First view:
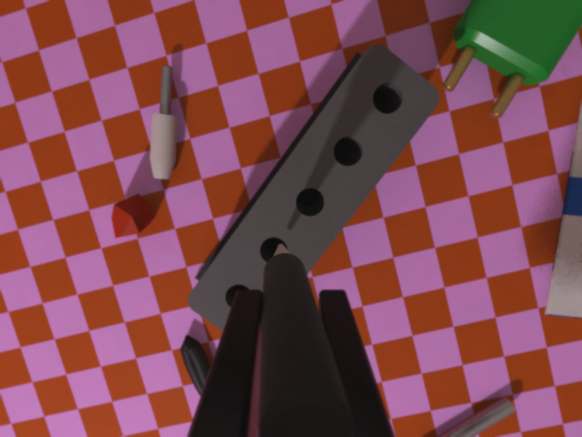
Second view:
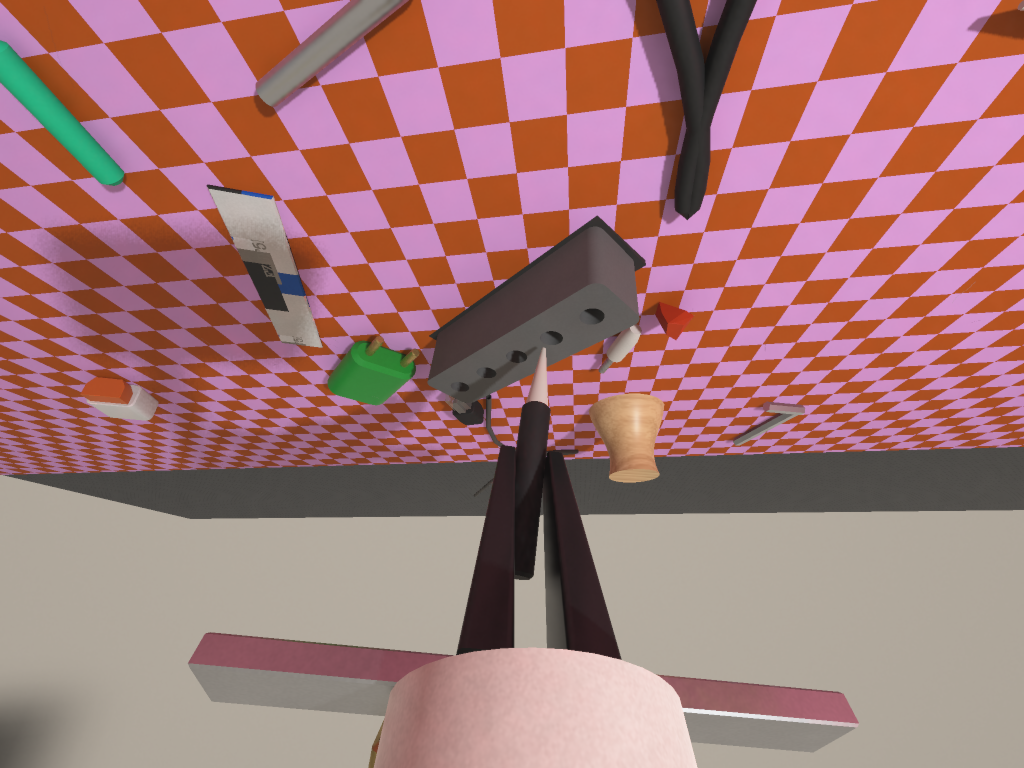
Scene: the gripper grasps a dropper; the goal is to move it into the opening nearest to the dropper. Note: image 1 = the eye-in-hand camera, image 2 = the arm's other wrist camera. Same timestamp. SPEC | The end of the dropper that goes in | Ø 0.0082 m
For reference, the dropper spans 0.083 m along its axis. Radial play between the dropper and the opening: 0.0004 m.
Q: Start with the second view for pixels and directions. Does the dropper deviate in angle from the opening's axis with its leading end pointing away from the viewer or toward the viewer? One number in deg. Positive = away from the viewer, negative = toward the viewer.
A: 1
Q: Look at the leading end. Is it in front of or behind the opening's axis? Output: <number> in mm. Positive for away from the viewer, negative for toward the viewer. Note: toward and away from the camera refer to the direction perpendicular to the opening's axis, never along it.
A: 2
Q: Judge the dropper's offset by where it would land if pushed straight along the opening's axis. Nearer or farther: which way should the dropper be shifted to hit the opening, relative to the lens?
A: Nearer
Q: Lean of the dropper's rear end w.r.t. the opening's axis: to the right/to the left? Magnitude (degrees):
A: Left, 3°
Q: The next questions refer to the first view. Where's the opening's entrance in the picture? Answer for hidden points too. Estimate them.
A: (273, 250)
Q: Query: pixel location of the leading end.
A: (280, 246)
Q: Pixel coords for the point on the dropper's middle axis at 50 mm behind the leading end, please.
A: (289, 311)
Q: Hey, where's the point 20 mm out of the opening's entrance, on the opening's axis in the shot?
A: (270, 269)
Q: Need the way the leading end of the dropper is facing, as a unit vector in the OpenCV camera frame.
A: [-0.06, -0.17, 0.98]
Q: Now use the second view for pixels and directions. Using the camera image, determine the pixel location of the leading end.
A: (543, 348)
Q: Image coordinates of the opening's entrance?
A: (551, 338)
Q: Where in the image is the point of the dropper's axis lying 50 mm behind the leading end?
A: (528, 470)
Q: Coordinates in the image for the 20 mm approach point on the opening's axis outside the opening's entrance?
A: (549, 381)
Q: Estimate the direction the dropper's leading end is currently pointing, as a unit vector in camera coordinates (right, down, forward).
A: [0.14, -0.84, 0.53]
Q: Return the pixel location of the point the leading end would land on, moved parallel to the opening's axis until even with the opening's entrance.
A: (544, 341)
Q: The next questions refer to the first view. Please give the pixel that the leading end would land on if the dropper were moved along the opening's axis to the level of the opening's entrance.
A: (281, 243)
